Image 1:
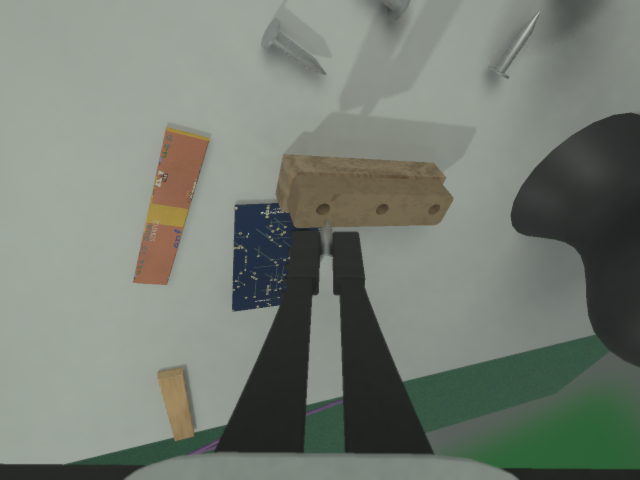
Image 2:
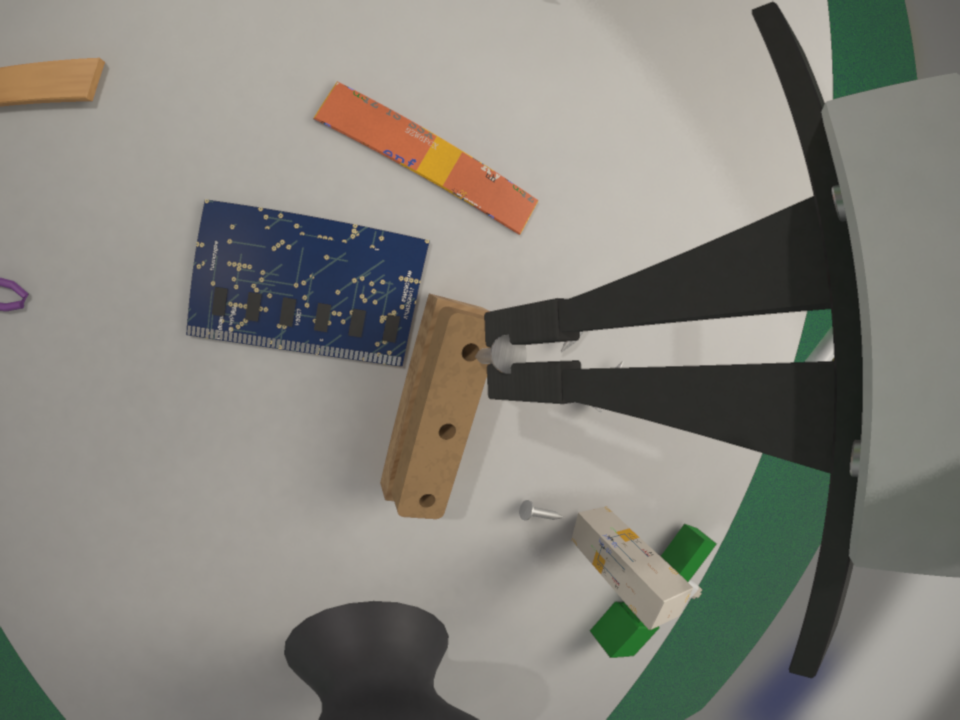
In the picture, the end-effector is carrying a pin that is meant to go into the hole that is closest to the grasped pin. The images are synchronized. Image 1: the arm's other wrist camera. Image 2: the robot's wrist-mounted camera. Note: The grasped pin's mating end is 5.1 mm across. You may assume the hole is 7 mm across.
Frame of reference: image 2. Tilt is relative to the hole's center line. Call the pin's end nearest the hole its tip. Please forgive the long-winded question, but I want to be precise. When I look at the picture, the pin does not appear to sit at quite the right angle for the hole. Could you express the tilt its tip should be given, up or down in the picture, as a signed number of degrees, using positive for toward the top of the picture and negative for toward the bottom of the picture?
+17°
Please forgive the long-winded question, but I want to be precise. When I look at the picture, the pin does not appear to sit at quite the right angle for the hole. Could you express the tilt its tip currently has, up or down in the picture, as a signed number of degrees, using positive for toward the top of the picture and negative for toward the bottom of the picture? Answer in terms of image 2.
-17°
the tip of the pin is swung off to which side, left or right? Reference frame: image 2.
left
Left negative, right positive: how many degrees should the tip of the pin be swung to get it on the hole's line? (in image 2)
2°
